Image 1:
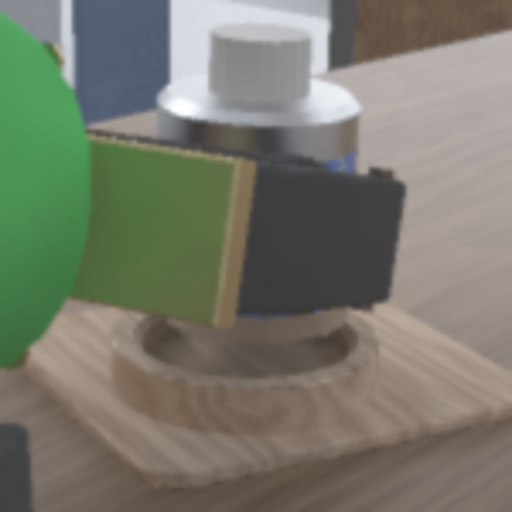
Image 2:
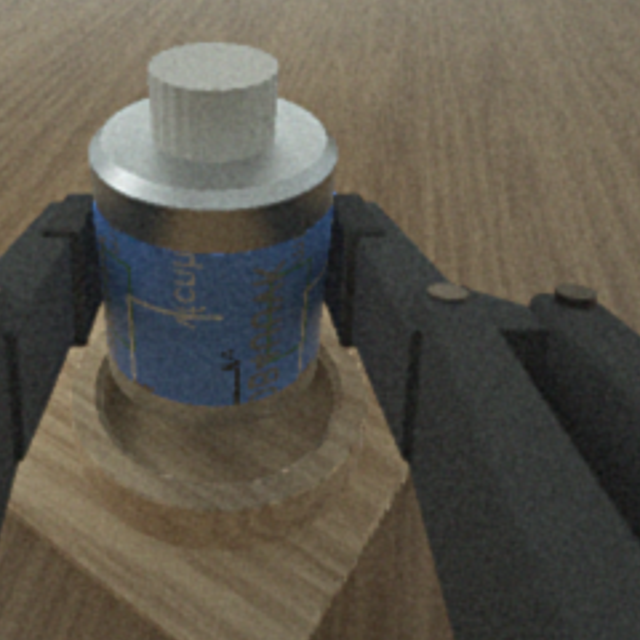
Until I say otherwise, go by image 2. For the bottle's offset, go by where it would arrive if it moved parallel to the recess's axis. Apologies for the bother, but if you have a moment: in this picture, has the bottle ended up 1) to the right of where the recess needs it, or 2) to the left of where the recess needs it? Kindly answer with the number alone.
2
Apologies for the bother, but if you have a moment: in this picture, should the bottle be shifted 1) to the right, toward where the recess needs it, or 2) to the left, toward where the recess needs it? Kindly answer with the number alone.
1
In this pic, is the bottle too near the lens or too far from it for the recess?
Too far
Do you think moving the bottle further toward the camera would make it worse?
No
